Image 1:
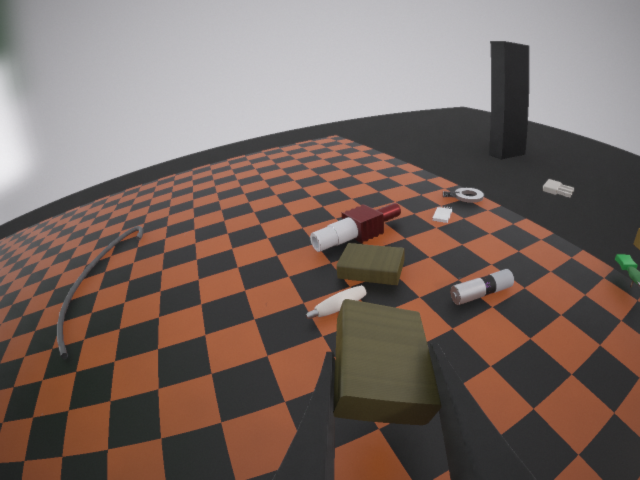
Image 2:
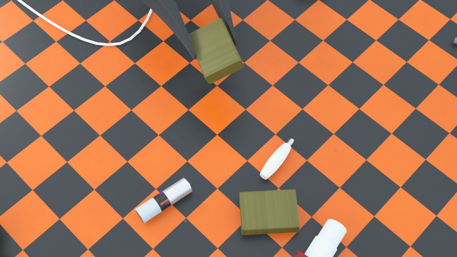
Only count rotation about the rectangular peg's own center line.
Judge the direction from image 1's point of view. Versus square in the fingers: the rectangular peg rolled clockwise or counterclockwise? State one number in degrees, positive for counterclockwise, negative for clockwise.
-18
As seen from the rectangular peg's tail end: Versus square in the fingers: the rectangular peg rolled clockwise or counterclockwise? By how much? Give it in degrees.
clockwise, 18 degrees
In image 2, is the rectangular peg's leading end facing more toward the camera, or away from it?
toward
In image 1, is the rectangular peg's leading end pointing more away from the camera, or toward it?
away
